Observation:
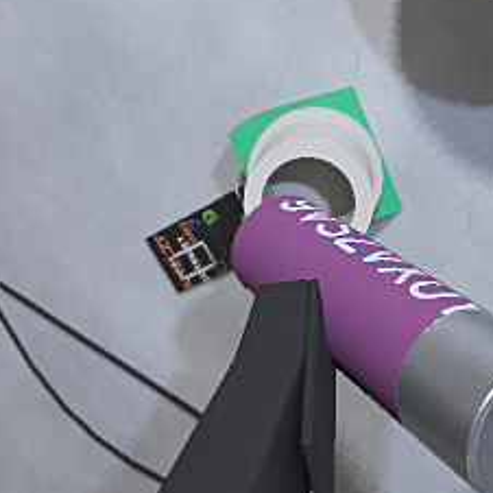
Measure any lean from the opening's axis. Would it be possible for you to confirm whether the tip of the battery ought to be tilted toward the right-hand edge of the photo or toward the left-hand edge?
It ought to be tilted toward the right-hand edge.
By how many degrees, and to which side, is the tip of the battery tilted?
32° to the left
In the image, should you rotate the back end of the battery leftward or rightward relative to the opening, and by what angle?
Leftward, 32°
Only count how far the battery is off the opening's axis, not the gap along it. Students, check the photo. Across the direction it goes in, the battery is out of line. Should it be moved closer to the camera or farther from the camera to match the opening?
Farther
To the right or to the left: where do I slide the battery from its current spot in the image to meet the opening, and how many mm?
To the right, 2.8 mm
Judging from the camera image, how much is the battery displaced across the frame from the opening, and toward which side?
2.8 mm toward the left
